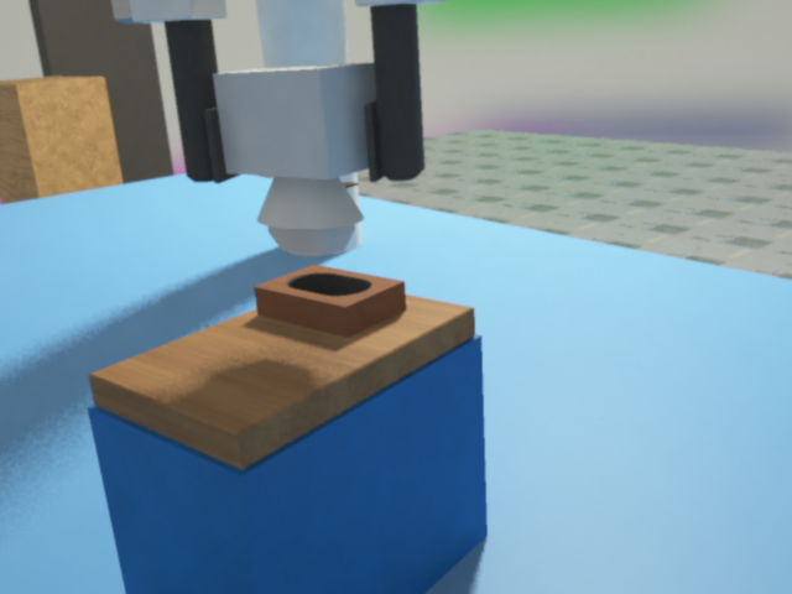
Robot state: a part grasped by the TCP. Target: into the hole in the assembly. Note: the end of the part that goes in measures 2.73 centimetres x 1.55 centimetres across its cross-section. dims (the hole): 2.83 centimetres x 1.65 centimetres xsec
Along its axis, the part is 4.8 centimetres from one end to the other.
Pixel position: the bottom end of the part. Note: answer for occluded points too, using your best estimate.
(312, 247)

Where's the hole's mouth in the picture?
(328, 283)

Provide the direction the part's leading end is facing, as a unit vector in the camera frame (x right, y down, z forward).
[0.07, 0.95, 0.31]

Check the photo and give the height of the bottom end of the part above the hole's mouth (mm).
15.8

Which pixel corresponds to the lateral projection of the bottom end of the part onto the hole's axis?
(323, 233)

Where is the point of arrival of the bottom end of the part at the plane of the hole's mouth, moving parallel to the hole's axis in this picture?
(318, 300)

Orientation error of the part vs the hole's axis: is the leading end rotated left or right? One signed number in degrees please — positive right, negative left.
+0.5

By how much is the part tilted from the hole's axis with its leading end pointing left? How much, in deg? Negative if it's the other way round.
-0.5

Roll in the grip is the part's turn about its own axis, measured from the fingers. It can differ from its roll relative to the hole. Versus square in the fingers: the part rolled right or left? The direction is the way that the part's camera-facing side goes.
Left

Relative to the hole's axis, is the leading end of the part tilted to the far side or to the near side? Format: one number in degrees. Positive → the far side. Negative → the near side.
-0.5

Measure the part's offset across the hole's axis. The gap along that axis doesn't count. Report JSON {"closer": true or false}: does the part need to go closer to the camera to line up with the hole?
{"closer": false}

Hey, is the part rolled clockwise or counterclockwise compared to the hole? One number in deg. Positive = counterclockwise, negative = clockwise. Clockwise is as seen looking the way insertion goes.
+2.6

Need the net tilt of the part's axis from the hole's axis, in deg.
0.7
